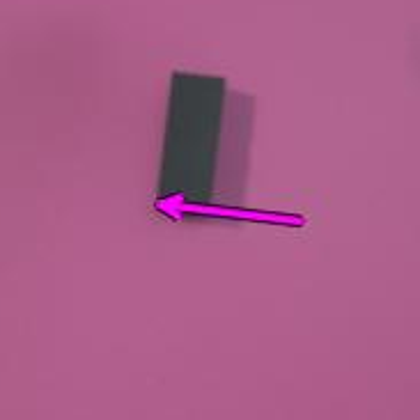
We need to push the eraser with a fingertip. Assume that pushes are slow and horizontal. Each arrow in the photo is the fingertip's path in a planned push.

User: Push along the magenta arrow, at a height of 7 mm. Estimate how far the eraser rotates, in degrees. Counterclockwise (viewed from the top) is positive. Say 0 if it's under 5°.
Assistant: -45
